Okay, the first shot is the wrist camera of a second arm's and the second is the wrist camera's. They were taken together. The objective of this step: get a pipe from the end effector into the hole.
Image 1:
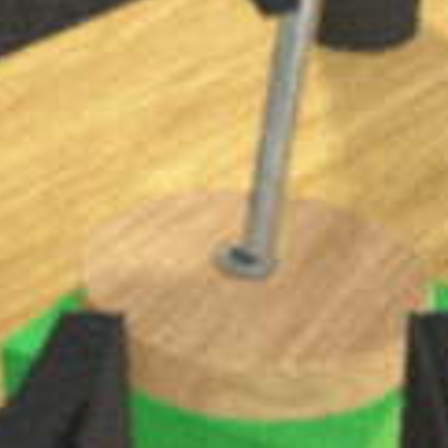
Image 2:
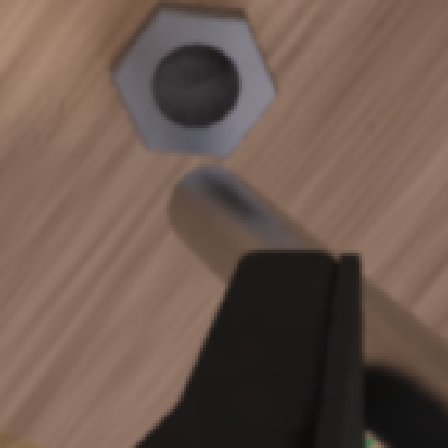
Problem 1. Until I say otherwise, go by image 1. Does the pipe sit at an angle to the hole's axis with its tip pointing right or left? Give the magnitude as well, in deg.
Left, 4 degrees
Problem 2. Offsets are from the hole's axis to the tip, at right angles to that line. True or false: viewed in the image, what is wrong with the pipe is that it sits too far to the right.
True
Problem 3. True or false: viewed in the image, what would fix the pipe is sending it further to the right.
False
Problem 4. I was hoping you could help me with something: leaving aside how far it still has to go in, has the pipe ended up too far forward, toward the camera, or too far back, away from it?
forward
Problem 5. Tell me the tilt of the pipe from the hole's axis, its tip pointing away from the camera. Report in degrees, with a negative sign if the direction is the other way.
-11
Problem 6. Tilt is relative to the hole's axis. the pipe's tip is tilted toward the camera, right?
yes
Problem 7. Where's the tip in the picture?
[257, 252]
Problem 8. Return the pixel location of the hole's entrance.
[245, 255]
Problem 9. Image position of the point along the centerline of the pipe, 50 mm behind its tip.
[290, 62]
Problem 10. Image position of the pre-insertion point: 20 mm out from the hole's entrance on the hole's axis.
[251, 190]
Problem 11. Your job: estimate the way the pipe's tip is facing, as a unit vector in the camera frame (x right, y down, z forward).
[-0.17, 0.90, 0.41]
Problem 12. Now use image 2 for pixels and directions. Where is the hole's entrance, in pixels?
[196, 86]
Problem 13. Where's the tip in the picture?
[210, 208]
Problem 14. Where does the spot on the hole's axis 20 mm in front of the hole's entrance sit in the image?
[218, 153]
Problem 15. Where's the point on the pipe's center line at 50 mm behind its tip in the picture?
[347, 332]
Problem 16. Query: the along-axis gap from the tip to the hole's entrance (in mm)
7.2 mm
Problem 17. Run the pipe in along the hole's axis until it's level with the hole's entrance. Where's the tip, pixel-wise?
[203, 183]
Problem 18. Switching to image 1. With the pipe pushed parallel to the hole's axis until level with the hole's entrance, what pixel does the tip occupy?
[255, 275]
